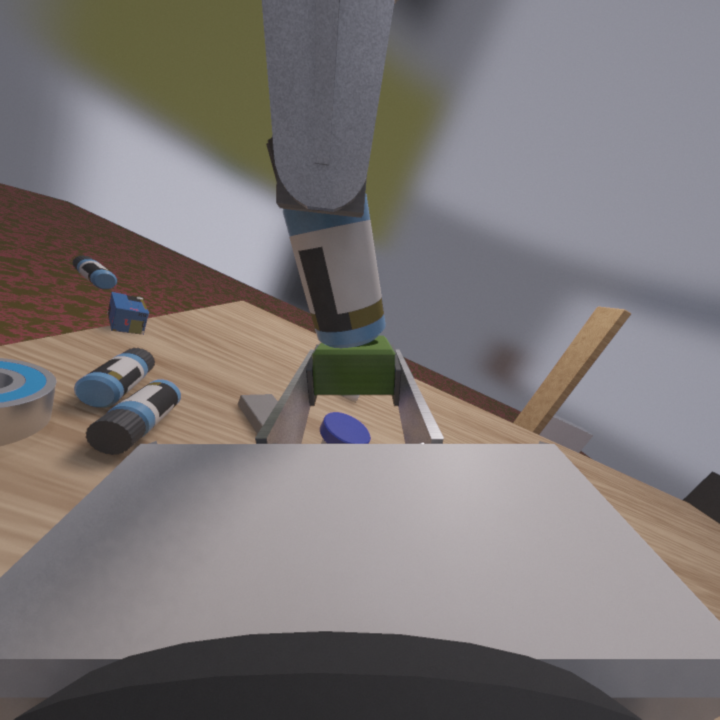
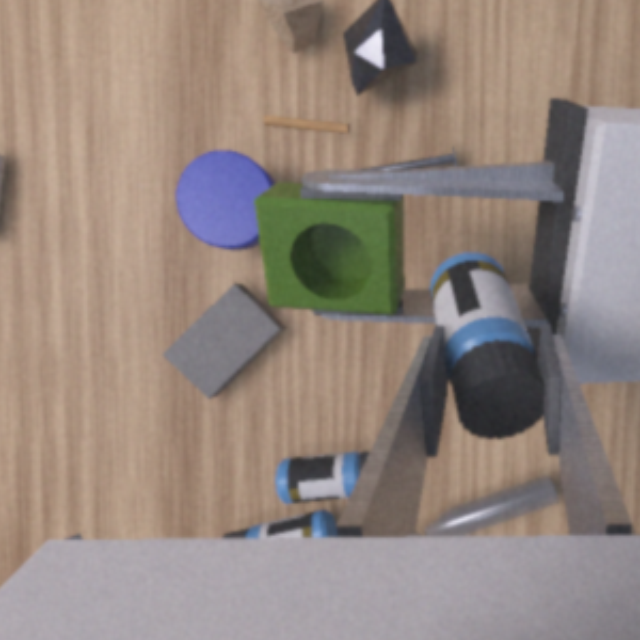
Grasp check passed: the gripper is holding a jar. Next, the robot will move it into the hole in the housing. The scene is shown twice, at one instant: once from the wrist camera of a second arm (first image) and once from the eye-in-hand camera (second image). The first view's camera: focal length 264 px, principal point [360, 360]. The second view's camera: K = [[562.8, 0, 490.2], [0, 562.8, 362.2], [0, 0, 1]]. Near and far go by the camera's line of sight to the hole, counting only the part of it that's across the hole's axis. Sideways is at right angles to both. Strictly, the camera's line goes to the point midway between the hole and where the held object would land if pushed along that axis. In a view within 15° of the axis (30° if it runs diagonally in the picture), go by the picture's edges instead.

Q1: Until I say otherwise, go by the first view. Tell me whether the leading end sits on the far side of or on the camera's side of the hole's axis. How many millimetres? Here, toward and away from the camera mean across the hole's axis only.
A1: Camera's side, 43.6 mm
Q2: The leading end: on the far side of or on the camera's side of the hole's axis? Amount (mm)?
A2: Camera's side, 43.6 mm
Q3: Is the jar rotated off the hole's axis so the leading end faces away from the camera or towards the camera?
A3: Away
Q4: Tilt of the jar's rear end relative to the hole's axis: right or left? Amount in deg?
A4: Left, 11 deg
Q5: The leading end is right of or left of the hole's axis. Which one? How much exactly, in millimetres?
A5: Left, 0.4 mm
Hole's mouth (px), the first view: [353, 341]
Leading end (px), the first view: [352, 335]
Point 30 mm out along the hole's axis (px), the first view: [353, 279]
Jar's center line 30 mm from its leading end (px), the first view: [332, 239]
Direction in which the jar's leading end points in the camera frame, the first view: [0.18, 0.88, 0.45]
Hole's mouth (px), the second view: [331, 263]
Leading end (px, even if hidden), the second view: [467, 282]
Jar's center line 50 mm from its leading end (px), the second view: [501, 399]
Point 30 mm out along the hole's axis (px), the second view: [302, 302]
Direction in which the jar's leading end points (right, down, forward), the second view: [-0.19, -0.66, 0.73]
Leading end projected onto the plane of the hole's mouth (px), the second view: [469, 270]
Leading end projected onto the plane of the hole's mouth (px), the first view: [352, 364]
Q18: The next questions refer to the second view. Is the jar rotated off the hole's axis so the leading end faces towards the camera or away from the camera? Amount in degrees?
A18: Towards, 5 deg
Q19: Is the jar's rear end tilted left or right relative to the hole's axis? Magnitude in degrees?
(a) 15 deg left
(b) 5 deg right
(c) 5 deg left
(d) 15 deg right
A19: d
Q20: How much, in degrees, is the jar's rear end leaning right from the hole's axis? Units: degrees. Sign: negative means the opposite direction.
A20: 15
